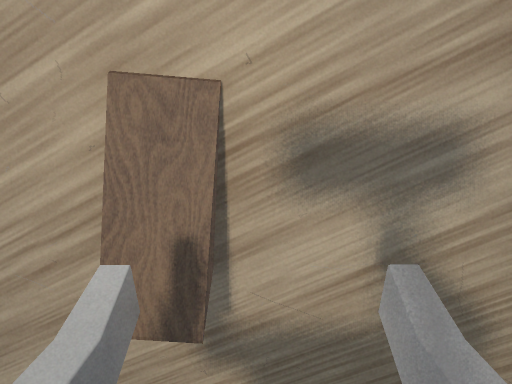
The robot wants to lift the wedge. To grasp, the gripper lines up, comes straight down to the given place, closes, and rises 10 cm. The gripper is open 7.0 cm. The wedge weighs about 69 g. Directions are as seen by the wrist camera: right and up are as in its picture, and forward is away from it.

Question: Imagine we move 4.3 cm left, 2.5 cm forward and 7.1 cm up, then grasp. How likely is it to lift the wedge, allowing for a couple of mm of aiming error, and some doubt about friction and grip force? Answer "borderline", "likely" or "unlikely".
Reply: unlikely
